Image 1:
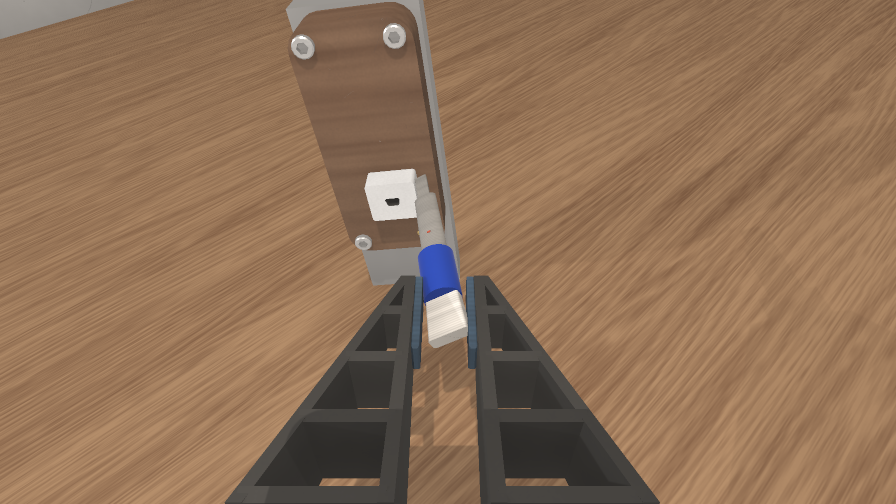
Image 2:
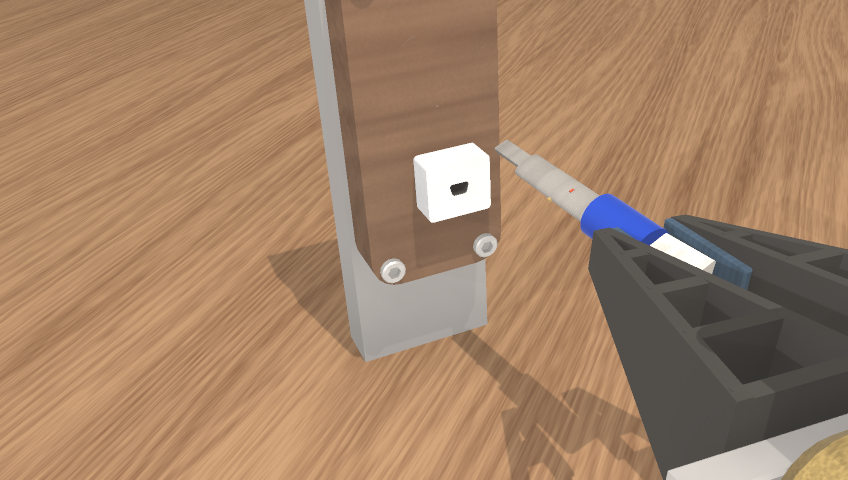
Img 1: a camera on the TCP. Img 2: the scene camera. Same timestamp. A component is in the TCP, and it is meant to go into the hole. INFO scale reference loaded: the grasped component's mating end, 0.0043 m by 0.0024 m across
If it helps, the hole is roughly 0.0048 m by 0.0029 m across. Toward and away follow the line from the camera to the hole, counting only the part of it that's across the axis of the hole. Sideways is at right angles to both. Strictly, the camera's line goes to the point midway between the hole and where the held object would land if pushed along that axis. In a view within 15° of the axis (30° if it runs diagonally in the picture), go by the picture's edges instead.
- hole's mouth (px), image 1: (392, 202)
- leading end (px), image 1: (421, 178)
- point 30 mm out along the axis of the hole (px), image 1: (383, 259)
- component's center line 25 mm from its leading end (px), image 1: (430, 229)
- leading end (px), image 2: (501, 146)
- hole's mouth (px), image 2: (459, 188)
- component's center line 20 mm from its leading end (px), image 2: (551, 181)
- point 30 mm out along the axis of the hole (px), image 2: (514, 241)
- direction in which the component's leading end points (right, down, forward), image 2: [-0.52, -0.49, 0.70]
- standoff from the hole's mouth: 1 mm
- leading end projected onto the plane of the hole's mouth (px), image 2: (500, 145)
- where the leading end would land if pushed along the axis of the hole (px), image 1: (421, 177)

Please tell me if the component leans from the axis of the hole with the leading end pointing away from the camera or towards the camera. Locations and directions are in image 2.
towards

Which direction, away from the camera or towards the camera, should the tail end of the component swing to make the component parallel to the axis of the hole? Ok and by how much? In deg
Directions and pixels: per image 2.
10° towards

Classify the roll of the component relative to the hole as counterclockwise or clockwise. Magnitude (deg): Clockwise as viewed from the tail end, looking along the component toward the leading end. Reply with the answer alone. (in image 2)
19° counterclockwise

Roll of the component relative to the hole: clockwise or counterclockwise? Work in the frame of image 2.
counterclockwise

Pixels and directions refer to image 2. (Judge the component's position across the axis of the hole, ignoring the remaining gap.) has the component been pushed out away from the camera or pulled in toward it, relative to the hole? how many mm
pushed out away from the camera, 1 mm
